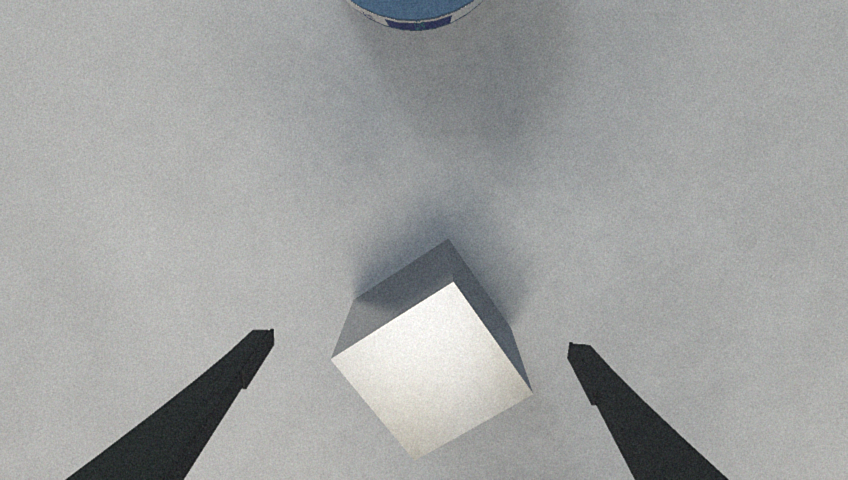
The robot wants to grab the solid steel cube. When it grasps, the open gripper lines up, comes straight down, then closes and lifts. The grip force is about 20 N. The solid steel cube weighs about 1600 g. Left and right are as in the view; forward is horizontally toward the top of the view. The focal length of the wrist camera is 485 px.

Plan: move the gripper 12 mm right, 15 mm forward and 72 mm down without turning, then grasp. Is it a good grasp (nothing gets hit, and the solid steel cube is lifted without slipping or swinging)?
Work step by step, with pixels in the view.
Open fingertips: (346, 232) and (555, 242)
Their height above the table: 18 mm
Way in: clear.
Between the pads: nothing. They close 3 mm to the side of it.
Answer: No

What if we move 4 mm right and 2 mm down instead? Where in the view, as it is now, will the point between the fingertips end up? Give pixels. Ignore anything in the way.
(432, 341)

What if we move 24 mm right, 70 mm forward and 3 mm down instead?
(501, 122)

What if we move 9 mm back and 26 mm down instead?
(422, 329)

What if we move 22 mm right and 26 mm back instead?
(485, 410)
